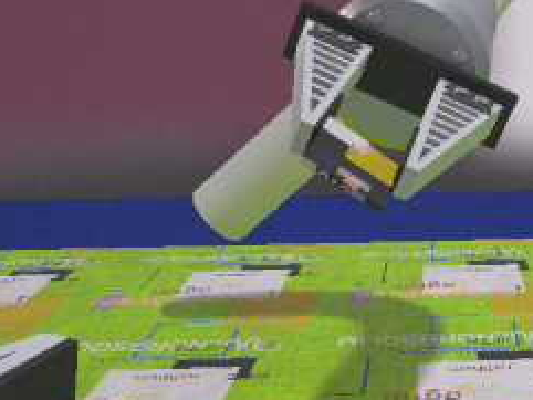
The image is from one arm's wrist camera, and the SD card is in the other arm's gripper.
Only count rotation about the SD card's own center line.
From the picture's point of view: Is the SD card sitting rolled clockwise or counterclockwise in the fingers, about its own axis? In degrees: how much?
11° clockwise
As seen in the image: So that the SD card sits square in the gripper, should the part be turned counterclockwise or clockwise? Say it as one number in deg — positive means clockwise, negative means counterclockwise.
-11
